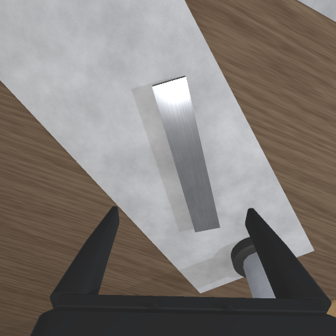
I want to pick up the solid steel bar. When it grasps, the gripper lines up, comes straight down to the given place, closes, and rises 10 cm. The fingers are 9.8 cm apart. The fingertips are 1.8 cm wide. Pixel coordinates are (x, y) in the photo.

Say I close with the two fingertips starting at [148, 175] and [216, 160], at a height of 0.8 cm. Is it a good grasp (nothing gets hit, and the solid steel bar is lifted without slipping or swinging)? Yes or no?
Yes
